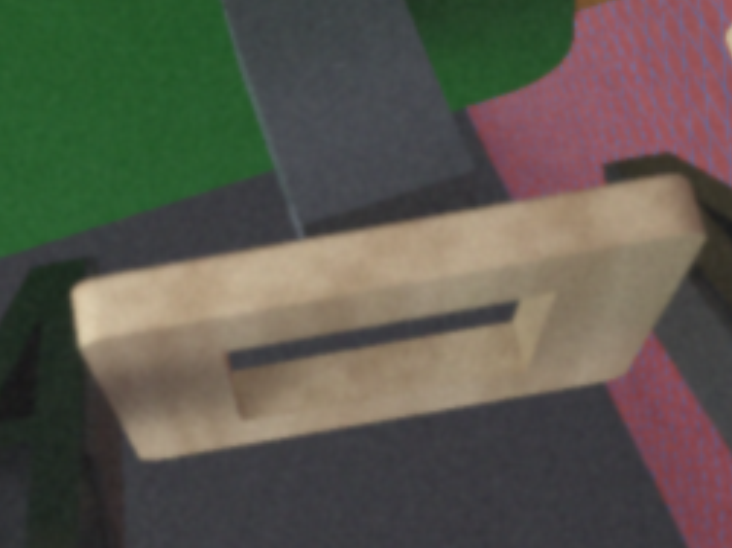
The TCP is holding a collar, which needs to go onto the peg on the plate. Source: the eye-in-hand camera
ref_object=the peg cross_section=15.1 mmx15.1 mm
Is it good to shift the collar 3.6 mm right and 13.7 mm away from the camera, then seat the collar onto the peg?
No. Tilt the collar's rear end 7.6° right and 6.1° towards the camera, pivoting on its leading end. Turn it 2.7° counterclockwise, as seen from its rear end. Then make that move, and guide it straight on.

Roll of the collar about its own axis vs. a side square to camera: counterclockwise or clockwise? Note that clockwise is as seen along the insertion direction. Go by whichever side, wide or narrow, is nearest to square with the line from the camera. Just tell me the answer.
clockwise
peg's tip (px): (393, 234)
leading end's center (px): (373, 309)
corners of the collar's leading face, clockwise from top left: (68, 281), (692, 168), (609, 330), (135, 414)
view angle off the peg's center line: 67.0°
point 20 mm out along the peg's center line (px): (475, 450)
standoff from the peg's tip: 11.1 mm
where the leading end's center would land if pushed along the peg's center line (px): (328, 185)
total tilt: 9.7°
